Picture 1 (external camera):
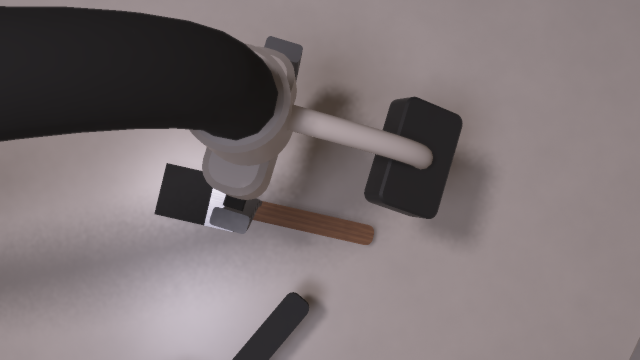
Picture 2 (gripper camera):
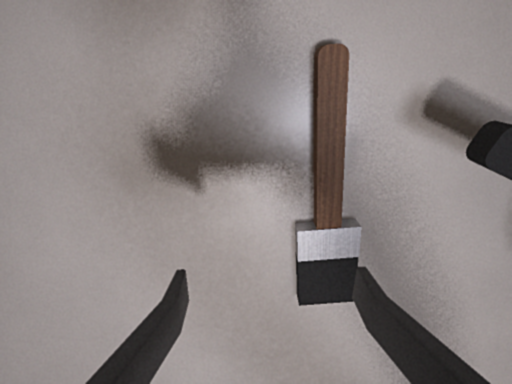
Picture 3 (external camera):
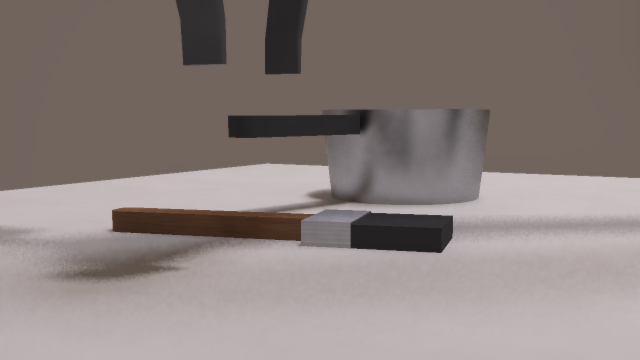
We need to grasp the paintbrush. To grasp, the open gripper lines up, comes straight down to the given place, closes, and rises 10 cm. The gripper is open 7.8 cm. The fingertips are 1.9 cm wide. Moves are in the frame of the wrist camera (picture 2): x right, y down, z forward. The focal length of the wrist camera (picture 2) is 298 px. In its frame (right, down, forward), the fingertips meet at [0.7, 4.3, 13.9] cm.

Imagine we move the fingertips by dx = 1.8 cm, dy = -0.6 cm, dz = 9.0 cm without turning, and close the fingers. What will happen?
A finger hits the paintbrush on the way in.
